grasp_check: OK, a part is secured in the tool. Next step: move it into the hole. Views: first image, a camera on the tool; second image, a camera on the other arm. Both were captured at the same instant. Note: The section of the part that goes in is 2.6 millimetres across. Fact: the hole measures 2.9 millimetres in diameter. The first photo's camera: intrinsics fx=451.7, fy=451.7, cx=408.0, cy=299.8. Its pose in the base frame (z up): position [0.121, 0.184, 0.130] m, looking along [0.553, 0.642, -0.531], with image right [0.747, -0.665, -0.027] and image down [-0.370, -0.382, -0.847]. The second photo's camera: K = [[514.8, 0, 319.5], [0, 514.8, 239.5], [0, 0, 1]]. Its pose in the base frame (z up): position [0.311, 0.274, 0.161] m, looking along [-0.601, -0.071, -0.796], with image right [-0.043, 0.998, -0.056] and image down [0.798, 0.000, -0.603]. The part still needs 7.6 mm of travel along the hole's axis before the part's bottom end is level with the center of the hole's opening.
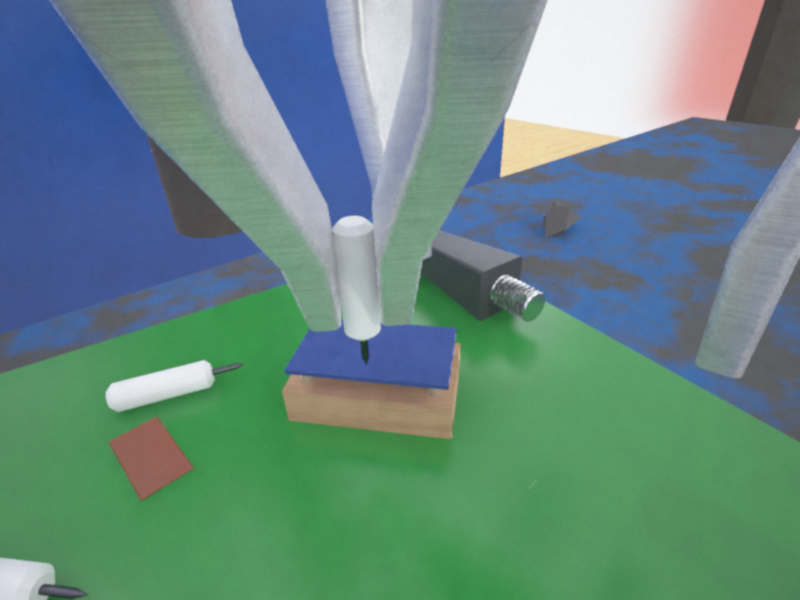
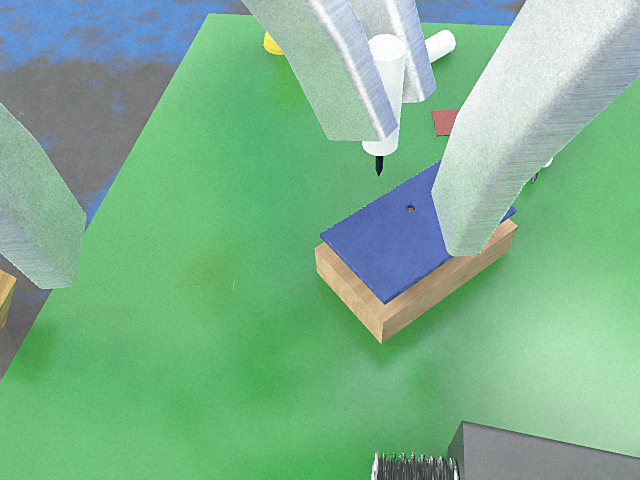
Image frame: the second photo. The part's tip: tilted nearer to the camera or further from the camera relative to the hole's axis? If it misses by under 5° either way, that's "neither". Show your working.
Tip at (378,176)
50 mm back along its center line: (384,45)
If it were straight, that would be at (385,44)
The difference has a component of 0.1 px nearer to the camera
At about 2.15 px/mm, that's 0.1 / 2.15 = 0.0 mm
Its top leans asin(0.0 / 50) = 0° that way
=> neither
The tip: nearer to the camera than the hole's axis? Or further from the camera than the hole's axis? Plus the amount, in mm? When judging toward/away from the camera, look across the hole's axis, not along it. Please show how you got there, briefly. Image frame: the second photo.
The second photo: tip at (378,176), hole at (410,207)
The first photo: tip at (366,364), hole at (365,357)
Let g be the gap along the axis, d the offset away from the second photo's camera, and s the offset to the right in the second photo
s ≈ -11.9 mm
In the second photo it looks 9.3 mm out along the axis: 0.66 g + 0.75 d + 0.04 s = 9.3
In the first photo it looks -2.5 mm out along the axis: 0.78 g - 0.29 d + 0.56 s = -2.5
Solving: g = 7.7 mm, d = 6.3 mm
=> Further, 6.3 mm
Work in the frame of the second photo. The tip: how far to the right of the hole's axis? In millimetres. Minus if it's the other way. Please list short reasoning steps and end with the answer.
Tip at (378,176), hole at (410,207)
Gap along the axis ≈ 7.6 mm
Pushed straight in, it lands at (377,191)
Its miss has a component of 34.1 px to the left
Scale that way ≈ 2.87 px/mm
Offset = 34.1 / 2.87 = 11.9 mm
=> -11.9
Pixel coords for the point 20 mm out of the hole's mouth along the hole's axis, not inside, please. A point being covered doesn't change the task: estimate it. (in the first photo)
(361,311)
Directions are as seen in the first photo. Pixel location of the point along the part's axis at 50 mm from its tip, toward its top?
(352,224)
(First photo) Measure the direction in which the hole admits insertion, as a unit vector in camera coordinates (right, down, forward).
[0.03, 0.85, 0.53]
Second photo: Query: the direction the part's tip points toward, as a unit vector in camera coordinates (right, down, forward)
[0.06, 0.60, 0.80]
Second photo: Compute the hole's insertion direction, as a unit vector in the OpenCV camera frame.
[0.06, 0.60, 0.80]
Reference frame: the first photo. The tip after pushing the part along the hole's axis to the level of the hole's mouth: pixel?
(367,382)
